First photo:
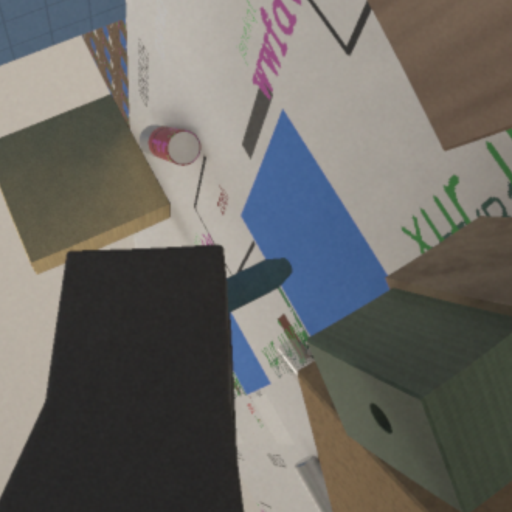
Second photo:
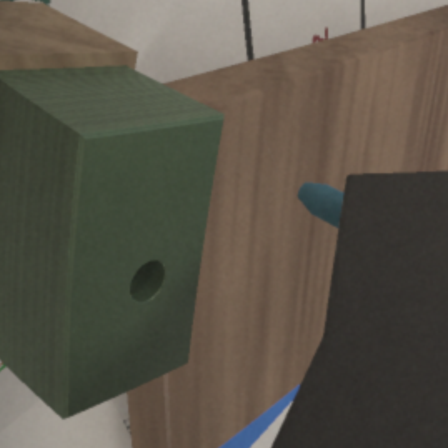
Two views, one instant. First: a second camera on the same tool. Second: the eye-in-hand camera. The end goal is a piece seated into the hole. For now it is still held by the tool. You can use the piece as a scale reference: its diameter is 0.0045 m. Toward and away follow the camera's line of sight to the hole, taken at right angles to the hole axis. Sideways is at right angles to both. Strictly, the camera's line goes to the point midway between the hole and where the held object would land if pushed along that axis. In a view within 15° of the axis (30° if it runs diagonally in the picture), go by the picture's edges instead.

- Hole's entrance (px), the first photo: (380, 418)
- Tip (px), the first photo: (287, 265)
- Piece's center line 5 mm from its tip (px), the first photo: (257, 281)
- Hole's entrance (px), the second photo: (148, 281)
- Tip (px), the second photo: (303, 190)
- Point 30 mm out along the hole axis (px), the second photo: (384, 418)
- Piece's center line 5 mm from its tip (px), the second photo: (334, 207)
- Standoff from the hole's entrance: 1.6 mm
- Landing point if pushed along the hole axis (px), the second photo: (293, 186)
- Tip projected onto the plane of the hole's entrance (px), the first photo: (297, 260)
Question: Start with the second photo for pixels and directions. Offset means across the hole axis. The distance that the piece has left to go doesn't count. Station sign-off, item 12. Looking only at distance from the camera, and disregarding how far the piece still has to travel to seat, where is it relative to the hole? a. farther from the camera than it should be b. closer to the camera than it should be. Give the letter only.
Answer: a
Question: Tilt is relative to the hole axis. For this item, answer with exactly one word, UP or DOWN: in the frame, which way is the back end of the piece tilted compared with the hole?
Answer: DOWN
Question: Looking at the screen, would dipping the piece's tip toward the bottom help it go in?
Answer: Yes
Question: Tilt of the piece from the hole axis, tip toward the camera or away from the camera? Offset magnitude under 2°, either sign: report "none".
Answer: Toward
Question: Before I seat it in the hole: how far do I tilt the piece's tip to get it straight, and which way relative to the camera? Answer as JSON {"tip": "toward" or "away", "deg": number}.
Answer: {"tip": "away", "deg": 4}
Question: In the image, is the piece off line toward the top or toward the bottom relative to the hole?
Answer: Toward the top
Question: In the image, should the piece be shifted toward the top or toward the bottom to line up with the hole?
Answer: Toward the bottom
